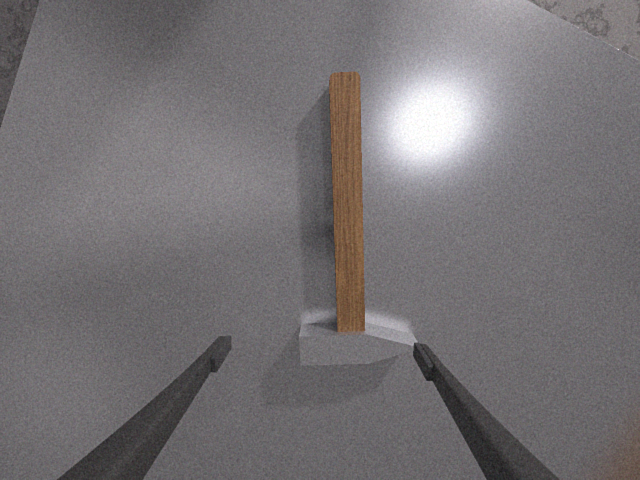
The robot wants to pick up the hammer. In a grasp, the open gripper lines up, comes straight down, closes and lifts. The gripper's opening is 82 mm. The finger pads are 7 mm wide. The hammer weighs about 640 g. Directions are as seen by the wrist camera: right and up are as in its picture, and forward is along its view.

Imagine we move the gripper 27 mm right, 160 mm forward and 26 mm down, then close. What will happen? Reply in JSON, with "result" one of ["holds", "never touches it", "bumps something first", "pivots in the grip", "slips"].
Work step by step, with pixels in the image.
Open fingertips: (306, 313) and (389, 316)
Their height above the table: 6 mm
Way in: clear.
The fingers overlap it by 15 mm from their tips.
Width at the pads: 26 mm
Once gripped, the pads press on it head-on.
Weight: about 640 g
Center of mass: (347, 327), 10 mm horizontally from the middle of where it's gripped
The pads can hold that.
Answer: {"result": "holds"}

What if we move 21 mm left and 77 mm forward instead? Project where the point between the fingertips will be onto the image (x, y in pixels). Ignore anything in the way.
(291, 307)

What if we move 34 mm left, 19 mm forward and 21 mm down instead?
(255, 372)

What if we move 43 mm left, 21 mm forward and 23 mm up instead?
(238, 286)

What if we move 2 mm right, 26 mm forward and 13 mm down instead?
(326, 353)
